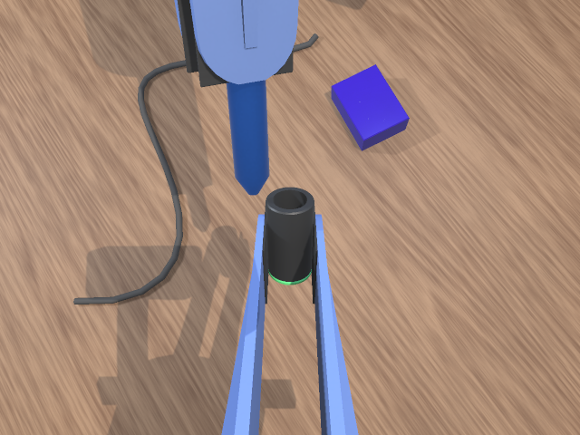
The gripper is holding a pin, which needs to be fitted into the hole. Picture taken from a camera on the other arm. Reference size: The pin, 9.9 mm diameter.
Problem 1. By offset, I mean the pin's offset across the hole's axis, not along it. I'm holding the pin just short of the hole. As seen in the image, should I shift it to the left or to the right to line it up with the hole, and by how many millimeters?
To the right, 10.8 mm
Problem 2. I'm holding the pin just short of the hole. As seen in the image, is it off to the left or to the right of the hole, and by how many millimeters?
To the left, 10.8 mm
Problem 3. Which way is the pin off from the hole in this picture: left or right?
left
